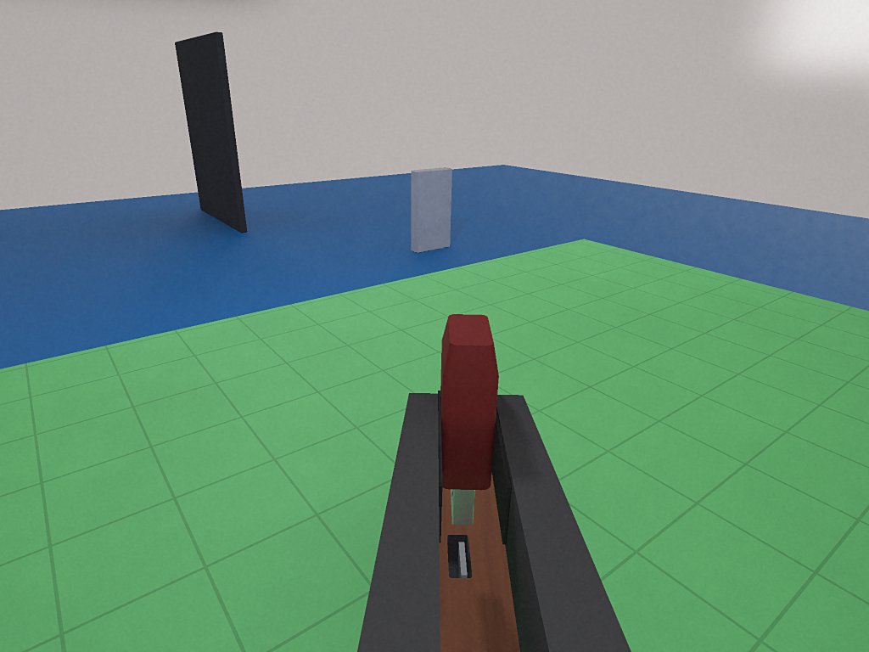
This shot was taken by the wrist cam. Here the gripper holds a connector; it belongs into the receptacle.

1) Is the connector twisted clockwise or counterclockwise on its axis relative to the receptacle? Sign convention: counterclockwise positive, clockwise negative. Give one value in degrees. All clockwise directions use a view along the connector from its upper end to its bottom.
-1
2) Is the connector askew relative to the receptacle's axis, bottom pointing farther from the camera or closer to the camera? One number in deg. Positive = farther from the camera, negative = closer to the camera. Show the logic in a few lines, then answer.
If it were straight, the connector would be seen about 48° from end-on
It's seen about 48° from end-on
Its upper end leans 48 - 48 = 0°
Answer: 0
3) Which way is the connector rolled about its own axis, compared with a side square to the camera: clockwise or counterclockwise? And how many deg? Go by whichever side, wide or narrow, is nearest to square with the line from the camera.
4° counterclockwise
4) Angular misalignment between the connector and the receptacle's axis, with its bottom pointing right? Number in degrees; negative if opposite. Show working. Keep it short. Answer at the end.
Bottom at (461, 505)
30 mm back along its center line: (466, 389)
If it were straight, that would be at (466, 389)
The difference has a component of 0.0 px left
At about 4.99 px/mm, that's 0.0 / 4.99 = 0.0 mm
Its upper end leans asin(0.0 / 30) = 0° that way
Answer: 0
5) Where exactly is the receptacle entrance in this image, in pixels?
(459, 555)
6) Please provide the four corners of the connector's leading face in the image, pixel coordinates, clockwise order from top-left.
(450, 487), (469, 487), (473, 526), (451, 525)
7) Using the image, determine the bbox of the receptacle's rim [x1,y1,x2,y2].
[446, 534, 472, 578]
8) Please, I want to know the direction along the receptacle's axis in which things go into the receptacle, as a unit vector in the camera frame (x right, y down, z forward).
[-0.01, 0.92, 0.40]
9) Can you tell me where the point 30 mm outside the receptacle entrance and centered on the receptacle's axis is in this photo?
(464, 448)
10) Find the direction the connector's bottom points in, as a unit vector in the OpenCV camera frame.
[-0.01, 0.92, 0.40]
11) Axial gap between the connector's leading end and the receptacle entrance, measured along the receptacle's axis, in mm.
13.8 mm
